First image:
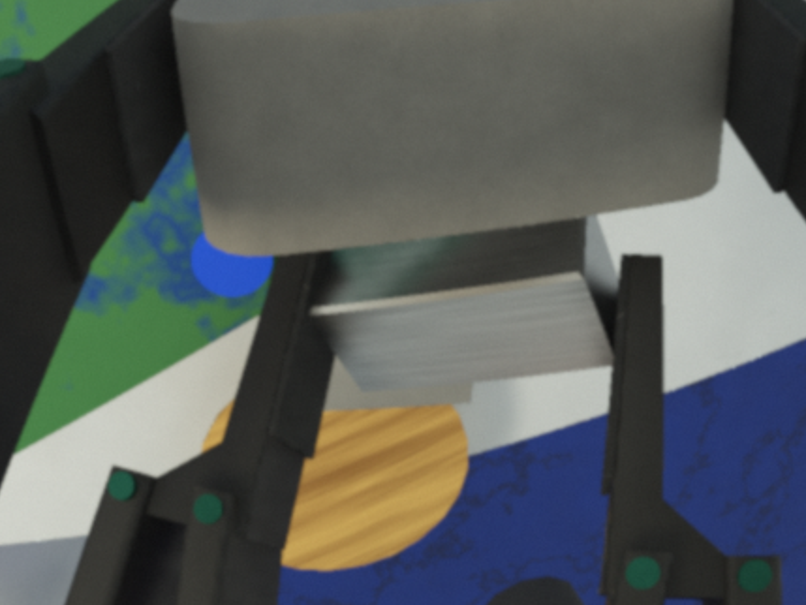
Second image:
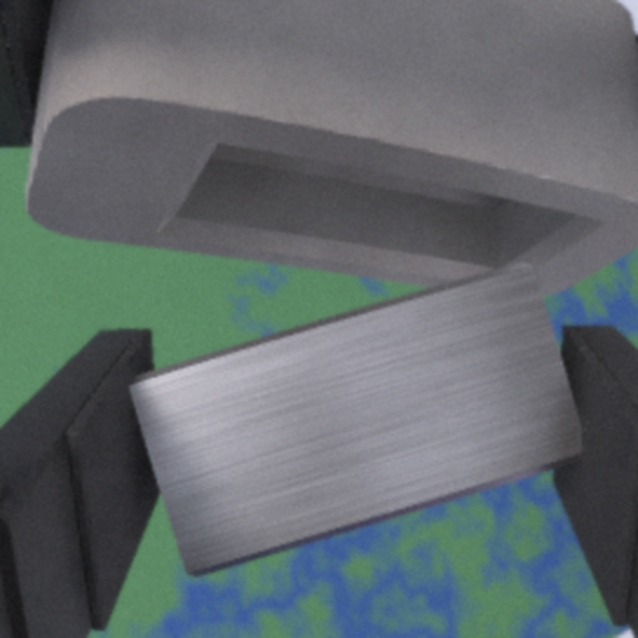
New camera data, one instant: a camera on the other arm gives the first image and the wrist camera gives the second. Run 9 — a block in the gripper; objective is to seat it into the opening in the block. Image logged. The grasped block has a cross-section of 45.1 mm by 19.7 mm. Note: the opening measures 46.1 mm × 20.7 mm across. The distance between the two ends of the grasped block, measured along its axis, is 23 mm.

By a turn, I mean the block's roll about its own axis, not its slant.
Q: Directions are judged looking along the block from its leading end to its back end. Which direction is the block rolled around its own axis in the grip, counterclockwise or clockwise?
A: counterclockwise
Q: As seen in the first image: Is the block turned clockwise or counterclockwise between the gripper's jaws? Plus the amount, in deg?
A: 2° counterclockwise
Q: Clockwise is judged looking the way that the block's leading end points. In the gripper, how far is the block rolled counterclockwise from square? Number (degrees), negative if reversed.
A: -2
